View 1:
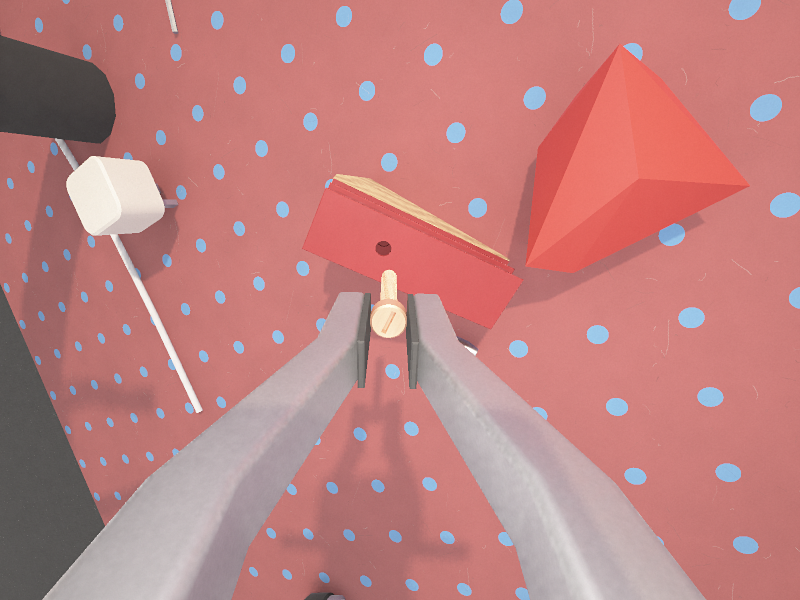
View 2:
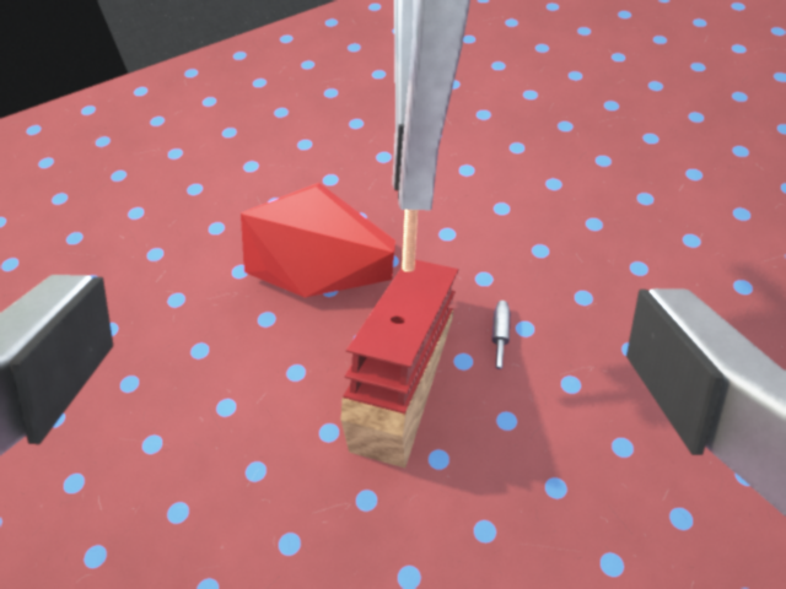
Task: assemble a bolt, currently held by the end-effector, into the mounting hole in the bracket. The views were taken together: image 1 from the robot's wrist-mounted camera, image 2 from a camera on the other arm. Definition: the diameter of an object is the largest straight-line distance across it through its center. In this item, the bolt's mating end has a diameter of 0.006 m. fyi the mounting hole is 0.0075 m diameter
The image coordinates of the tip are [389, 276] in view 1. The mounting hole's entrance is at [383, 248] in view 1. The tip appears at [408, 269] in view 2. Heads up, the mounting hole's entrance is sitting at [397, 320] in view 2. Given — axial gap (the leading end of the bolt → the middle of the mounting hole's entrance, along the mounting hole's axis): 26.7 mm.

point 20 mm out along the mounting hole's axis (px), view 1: [382, 263]
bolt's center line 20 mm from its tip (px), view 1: [388, 294]
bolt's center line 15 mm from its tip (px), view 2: [409, 240]
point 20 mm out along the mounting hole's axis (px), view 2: [401, 284]
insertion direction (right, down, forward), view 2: [-0.09, 0.87, 0.49]
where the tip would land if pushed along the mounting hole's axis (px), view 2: [402, 317]
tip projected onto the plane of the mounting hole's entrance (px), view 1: [389, 254]

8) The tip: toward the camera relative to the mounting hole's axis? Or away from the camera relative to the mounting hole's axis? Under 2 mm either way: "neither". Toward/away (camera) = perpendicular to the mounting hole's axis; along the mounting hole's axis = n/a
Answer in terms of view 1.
away

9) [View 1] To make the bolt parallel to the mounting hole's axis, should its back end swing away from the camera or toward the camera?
away

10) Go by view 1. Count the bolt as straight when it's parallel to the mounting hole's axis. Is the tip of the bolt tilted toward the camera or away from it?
away

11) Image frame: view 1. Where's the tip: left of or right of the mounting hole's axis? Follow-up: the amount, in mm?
2.8 mm right

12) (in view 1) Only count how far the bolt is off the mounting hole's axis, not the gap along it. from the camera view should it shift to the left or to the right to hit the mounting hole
to the left
